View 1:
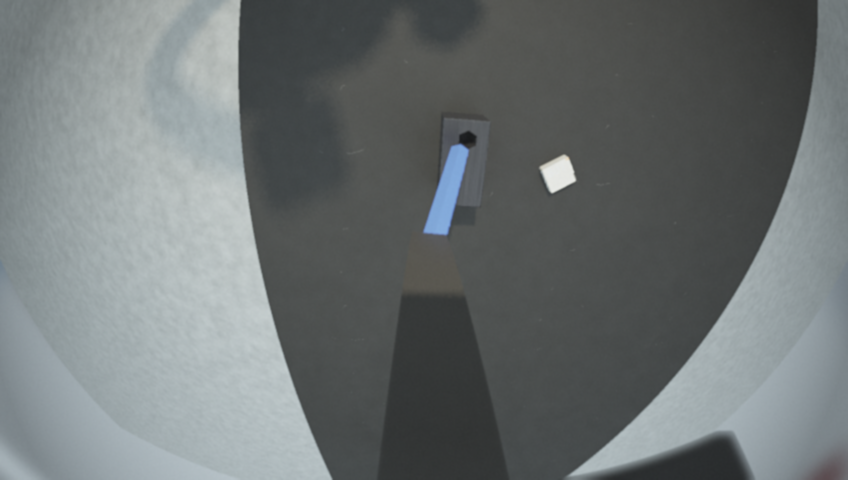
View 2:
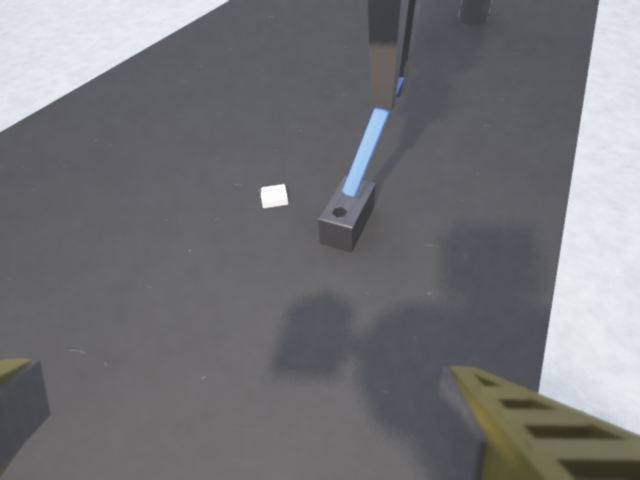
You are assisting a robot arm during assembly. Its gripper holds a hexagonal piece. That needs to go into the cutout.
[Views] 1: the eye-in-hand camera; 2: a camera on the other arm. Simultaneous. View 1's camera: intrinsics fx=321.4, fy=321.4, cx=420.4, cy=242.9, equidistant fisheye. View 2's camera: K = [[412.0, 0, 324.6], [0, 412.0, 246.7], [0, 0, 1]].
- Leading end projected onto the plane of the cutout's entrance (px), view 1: [456, 143]
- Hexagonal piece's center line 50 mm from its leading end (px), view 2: [372, 133]
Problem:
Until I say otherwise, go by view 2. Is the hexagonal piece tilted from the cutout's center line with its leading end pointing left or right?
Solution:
Left
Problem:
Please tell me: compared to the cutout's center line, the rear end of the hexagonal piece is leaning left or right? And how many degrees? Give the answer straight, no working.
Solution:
Right, 20°
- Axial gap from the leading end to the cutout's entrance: 20.7 mm
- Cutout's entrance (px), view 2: [339, 212]
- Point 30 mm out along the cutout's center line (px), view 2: [339, 183]
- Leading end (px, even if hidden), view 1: [459, 151]
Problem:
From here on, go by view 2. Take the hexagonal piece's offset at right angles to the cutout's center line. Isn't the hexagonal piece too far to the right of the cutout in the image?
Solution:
Yes
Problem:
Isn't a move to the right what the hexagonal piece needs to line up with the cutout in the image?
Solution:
No
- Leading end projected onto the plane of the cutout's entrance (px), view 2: [348, 212]
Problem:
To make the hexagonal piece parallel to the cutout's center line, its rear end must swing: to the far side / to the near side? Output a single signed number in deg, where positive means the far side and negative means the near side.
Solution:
-16
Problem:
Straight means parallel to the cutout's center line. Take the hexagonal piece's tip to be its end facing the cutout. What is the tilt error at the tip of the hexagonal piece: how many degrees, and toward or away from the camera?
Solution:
16° toward the camera
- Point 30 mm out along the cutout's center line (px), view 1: [474, 152]
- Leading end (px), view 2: [349, 193]
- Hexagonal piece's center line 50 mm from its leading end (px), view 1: [441, 214]
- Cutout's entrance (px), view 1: [467, 140]
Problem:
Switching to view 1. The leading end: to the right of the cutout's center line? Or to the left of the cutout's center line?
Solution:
Left
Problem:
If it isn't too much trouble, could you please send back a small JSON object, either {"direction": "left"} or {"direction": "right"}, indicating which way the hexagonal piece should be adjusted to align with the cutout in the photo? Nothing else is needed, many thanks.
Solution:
{"direction": "right"}
